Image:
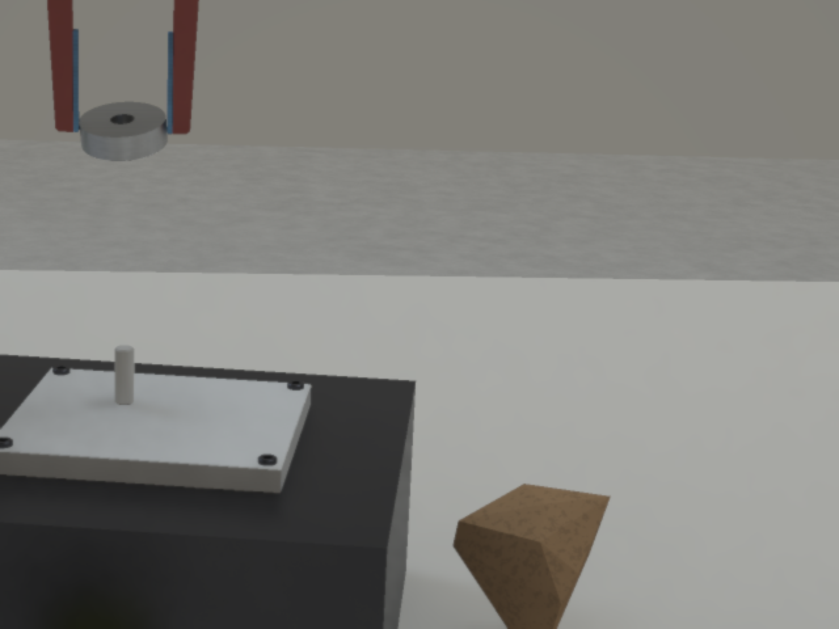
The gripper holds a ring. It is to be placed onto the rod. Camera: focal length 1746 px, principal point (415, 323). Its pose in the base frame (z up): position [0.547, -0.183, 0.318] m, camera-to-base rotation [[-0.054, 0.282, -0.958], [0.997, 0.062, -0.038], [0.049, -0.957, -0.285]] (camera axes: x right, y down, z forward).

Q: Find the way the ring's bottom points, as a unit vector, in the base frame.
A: [-0.25, 0.04, -0.97]

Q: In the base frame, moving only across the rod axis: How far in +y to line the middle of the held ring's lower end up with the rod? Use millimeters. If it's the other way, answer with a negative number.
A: +0.7

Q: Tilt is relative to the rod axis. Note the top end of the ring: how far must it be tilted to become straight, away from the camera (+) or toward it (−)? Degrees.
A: 14°

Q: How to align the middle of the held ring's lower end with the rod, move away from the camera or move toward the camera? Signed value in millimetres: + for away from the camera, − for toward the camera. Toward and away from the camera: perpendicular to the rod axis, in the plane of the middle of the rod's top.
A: -3.3

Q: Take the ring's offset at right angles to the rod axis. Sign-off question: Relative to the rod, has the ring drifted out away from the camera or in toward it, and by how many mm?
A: Out away from the camera, 3.3 mm
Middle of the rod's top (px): (124, 347)
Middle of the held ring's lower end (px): (124, 142)
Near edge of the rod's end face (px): (124, 350)
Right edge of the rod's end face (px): (132, 347)
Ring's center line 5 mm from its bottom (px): (123, 130)
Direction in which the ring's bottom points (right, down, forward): [0.01, 0.86, 0.51]
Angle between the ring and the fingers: 15°
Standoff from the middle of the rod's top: 77.1 mm
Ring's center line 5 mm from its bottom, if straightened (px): (124, 129)
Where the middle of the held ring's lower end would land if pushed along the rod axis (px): (124, 344)
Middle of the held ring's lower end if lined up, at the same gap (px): (124, 144)
